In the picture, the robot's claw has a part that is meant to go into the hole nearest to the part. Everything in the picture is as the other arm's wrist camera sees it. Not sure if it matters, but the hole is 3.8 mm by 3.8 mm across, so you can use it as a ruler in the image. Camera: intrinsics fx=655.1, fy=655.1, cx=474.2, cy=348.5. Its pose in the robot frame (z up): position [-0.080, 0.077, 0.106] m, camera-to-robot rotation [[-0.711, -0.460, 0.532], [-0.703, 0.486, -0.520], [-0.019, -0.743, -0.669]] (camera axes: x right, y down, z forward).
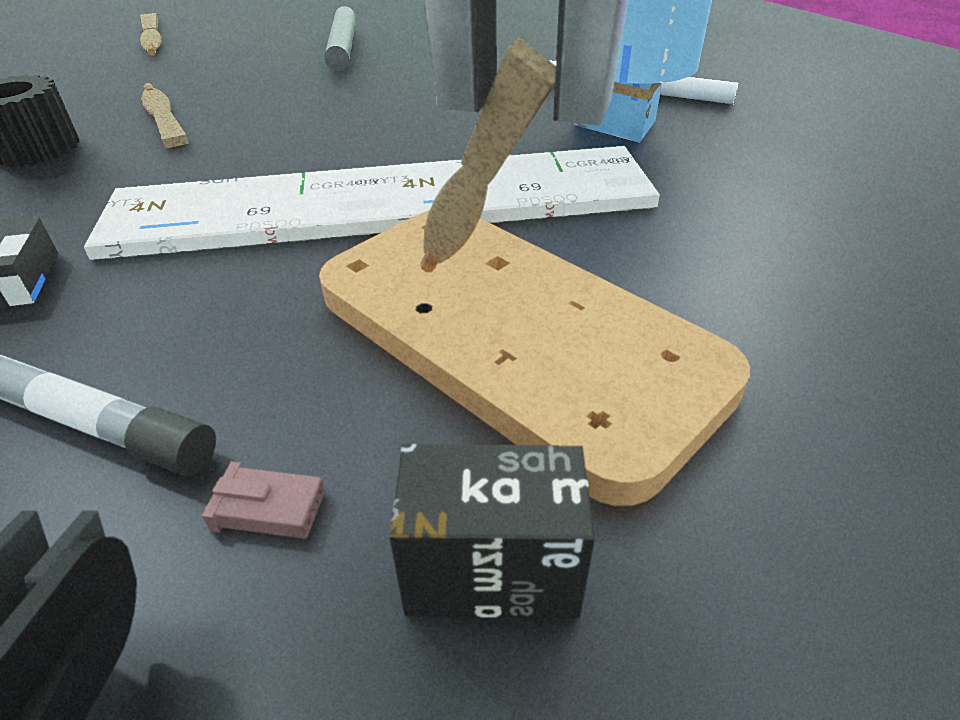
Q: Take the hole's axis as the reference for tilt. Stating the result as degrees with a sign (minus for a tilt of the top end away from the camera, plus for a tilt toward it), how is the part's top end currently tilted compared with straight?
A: +27°
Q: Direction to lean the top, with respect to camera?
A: Away from the camera.
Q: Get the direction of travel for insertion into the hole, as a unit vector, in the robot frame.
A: [0.00, 0.00, -1.00]
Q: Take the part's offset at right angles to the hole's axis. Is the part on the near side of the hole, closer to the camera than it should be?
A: No
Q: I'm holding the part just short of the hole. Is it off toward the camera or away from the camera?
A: It's off away from the camera.
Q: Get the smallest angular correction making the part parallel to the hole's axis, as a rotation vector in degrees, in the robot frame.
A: [3, 31, 0]
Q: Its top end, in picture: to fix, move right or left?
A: left
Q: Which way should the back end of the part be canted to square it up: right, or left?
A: It should be canted left.
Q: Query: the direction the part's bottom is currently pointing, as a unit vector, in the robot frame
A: [0.52, -0.05, -0.85]
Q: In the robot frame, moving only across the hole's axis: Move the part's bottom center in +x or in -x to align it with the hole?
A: -x
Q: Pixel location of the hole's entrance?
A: (424, 308)
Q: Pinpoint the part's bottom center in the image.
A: (427, 266)
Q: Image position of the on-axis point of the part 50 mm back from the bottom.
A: (501, 125)
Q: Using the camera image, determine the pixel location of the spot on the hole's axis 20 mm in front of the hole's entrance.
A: (417, 237)
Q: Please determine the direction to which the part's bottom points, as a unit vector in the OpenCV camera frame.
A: [-0.31, 0.37, 0.87]
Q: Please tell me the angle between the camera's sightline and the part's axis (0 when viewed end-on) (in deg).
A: 33 degrees
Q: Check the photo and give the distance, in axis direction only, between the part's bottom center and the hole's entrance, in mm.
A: 9.7 mm
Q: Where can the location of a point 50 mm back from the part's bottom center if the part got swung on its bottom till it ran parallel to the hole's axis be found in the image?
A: (409, 43)
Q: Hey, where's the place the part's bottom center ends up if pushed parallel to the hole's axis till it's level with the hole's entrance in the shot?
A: (430, 298)
